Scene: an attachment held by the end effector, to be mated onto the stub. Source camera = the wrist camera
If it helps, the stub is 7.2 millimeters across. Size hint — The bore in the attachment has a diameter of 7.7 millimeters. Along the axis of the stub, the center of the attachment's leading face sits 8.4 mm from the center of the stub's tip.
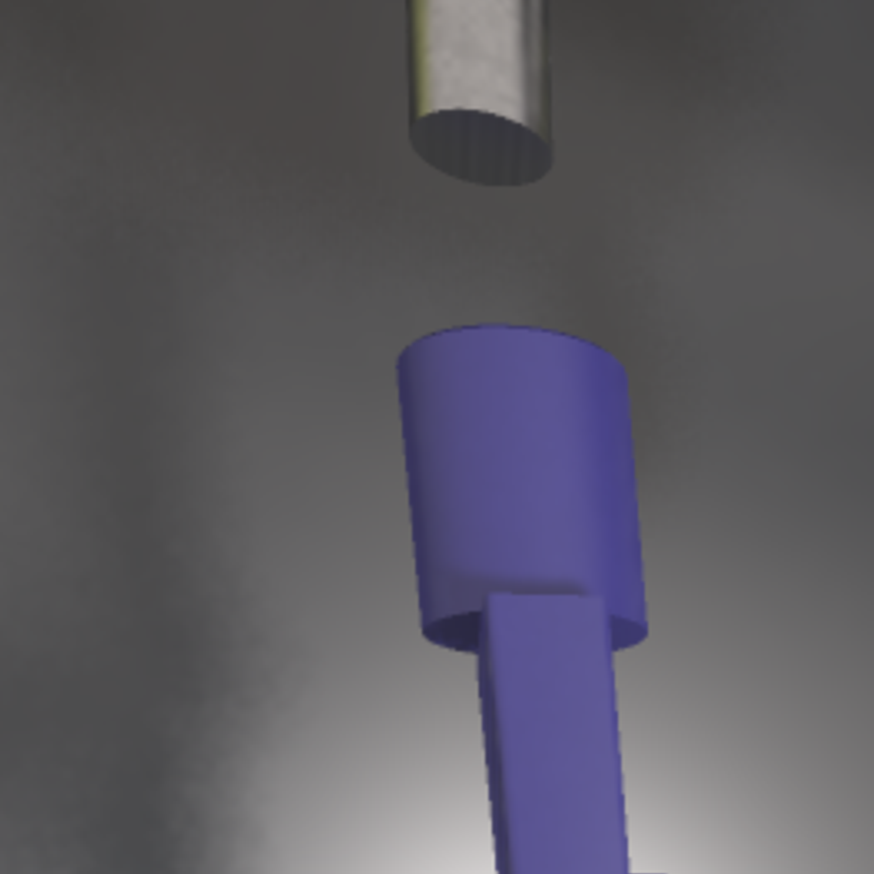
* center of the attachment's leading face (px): (513, 369)
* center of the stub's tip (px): (482, 149)
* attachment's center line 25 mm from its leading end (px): (552, 810)
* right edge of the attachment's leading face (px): (626, 375)
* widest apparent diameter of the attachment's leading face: 231 px
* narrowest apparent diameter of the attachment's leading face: 87 px
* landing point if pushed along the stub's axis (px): (510, 216)
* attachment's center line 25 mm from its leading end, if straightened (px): (523, 809)
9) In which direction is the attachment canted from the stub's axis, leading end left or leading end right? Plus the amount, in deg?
left, 4°
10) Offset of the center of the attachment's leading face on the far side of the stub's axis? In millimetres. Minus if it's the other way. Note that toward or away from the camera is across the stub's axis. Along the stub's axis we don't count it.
7
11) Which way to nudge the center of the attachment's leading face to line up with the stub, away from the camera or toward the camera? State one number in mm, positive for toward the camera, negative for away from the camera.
7
